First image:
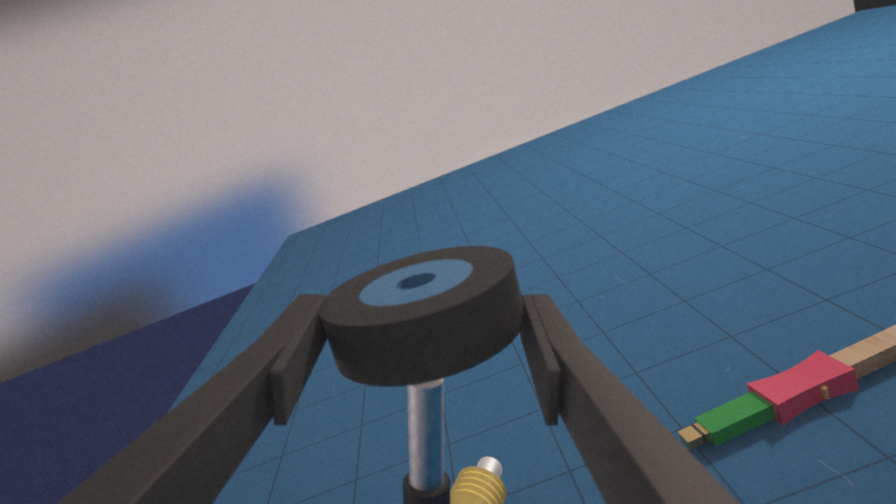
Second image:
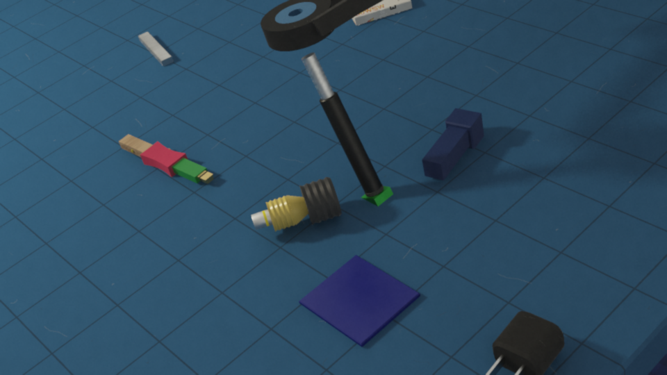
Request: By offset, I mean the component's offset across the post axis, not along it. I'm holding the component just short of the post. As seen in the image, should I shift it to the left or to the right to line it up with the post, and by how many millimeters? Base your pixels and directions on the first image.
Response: To the left, 2 mm

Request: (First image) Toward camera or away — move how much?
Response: 5 mm away from the camera.

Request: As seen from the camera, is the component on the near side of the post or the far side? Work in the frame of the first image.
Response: near

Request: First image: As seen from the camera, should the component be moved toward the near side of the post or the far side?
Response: far

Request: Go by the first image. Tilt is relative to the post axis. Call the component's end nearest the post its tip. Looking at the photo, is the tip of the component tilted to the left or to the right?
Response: To the right.
